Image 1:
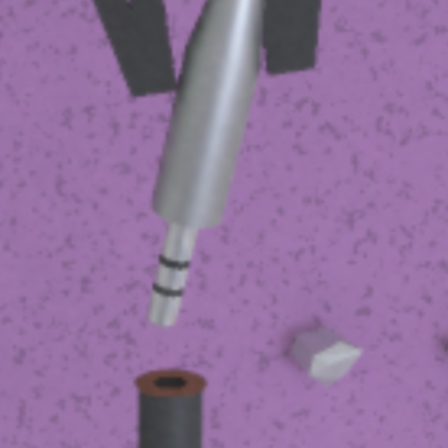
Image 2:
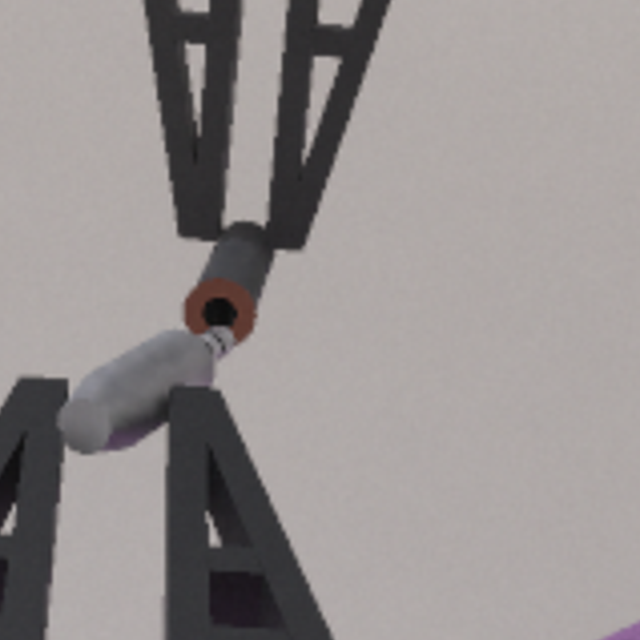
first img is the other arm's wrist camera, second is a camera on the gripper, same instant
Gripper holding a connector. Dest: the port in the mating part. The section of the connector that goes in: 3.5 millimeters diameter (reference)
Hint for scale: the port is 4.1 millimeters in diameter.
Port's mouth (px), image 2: (219, 313)
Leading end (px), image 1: (160, 322)
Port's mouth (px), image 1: (170, 382)
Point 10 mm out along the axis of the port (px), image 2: (207, 343)
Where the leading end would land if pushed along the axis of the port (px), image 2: (230, 317)
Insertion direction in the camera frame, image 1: [-0.01, 0.92, 0.38]
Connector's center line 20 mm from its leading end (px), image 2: (158, 379)
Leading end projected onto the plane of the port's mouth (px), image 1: (159, 381)
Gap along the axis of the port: 7.5 mm
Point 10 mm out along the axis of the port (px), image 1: (171, 302)
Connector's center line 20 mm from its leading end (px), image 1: (198, 162)
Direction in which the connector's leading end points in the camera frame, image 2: [0.37, -0.13, 0.92]
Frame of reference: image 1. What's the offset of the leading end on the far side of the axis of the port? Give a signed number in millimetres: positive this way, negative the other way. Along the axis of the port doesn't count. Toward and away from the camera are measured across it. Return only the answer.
0.3
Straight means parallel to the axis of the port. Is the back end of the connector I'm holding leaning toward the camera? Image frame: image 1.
Yes.
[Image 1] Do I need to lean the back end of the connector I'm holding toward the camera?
No.
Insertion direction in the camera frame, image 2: [0.19, -0.27, 0.94]
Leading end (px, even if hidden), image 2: (221, 340)
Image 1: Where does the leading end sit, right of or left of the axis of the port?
Left
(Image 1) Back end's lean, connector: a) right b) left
a
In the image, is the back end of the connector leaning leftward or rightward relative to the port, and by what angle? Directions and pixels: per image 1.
Rightward, 12°
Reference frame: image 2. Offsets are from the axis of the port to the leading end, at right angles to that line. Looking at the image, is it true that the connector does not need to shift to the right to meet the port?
Yes
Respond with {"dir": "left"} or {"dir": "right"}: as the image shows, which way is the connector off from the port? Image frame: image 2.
{"dir": "right"}
